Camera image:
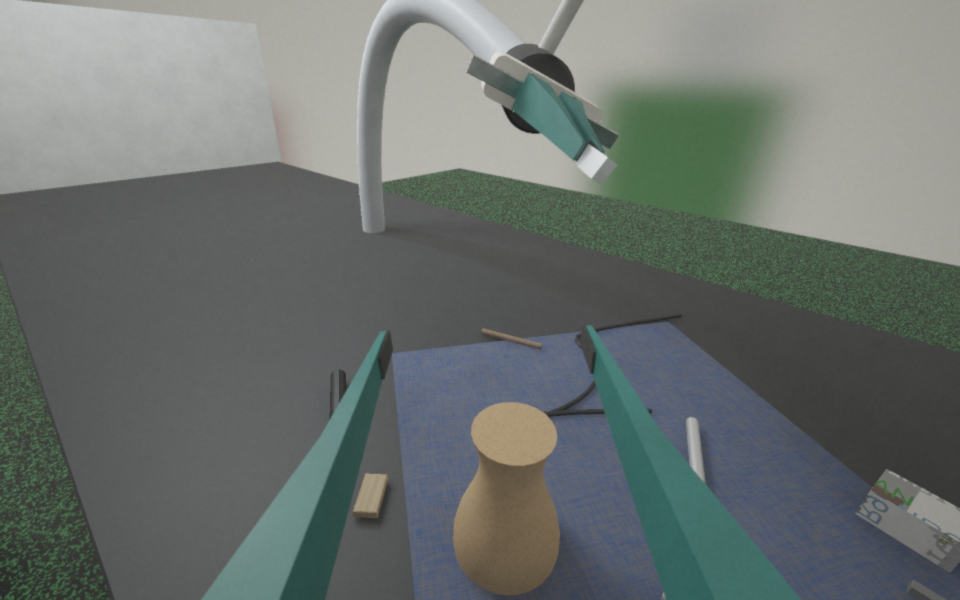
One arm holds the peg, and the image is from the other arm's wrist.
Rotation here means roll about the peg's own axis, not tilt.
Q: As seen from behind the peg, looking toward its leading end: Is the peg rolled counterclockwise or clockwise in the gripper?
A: Counterclockwise
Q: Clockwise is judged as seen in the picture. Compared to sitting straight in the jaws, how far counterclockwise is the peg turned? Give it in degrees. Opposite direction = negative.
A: -8.2
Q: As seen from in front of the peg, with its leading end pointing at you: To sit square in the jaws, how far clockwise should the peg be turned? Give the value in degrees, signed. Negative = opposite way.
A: -8.2
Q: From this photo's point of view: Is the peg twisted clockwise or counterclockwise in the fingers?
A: Clockwise
